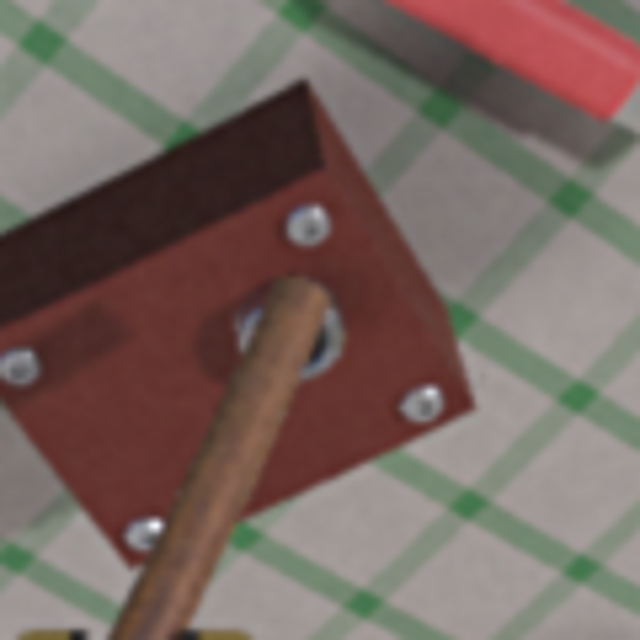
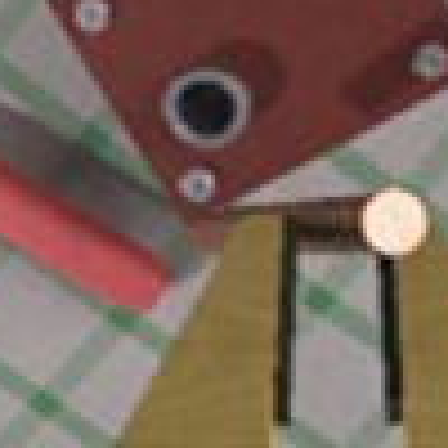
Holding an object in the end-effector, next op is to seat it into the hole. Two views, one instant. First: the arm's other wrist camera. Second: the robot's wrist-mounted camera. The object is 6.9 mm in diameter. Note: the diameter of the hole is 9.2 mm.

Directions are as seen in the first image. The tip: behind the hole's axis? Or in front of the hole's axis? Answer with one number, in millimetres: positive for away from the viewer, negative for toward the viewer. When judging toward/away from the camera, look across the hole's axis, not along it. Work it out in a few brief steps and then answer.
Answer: The first image: tip at [301, 296], hole at [292, 341]
The second image: tip at [204, 231], hole at [205, 109]
Let g be the gap along the axis, d the offset away from the first image's camera, and s the offset to the right in the first image
s ≈ 1.8 mm
In the first image it looks -4.9 mm out along the axis: 0.54 g + 0.84 d - 0.01 s = -4.9
In the second image it looks 17.5 mm out along the axis: 0.3 g - 0.87 d + 0.4 s = 17.5
Solving: g = 13.6 mm, d = -14.6 mm
Final answer: -14.6

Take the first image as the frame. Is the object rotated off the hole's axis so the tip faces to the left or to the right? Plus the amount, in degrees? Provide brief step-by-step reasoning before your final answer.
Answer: Tip at [301, 296]
30 mm back along its center line: [205, 510]
If it were straight, that would be at [326, 451]
The difference has a component of 130.9 px to the left
At about 10.06 px/mm, that's 130.9 / 10.06 = 13.0 mm
Its rear end leans asin(13.0 / 30) = 26° that way, so its tip points to the right
Final answer: Right, 26°

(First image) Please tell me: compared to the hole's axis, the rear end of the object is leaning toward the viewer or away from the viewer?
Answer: Away
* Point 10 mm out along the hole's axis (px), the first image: [298, 386]
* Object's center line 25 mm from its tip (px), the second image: [264, 229]
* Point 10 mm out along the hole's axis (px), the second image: [200, 128]
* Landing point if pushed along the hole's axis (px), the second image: [211, 199]
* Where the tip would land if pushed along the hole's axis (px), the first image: [291, 238]
